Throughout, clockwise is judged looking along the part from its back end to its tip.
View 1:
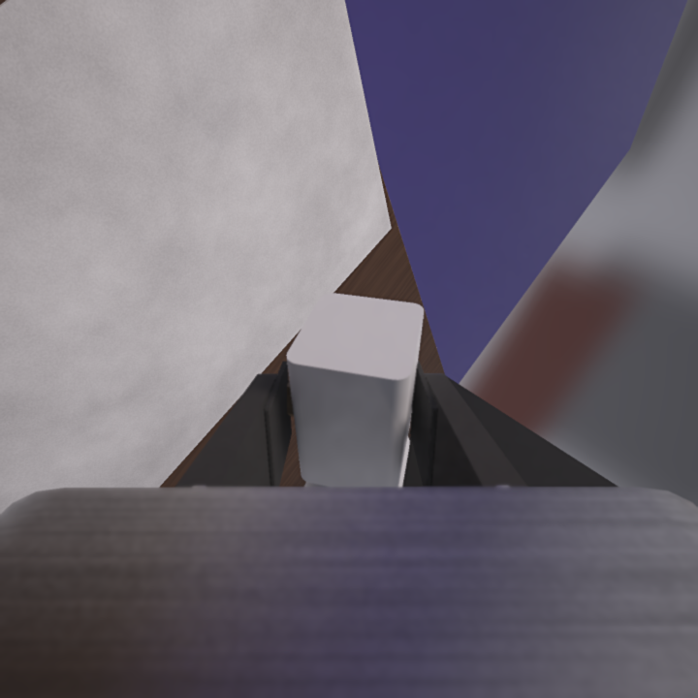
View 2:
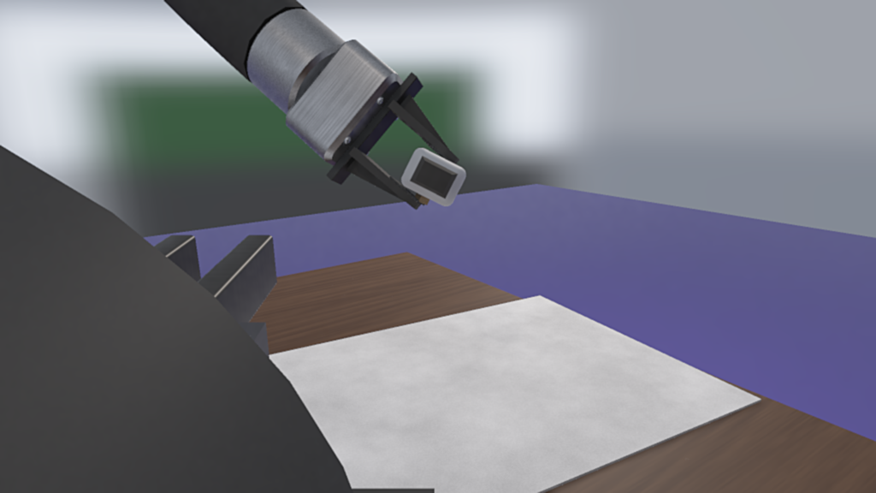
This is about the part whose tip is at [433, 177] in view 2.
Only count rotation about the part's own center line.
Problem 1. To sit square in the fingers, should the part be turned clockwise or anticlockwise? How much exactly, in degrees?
14.0° anticlockwise

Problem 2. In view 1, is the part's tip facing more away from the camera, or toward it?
Away
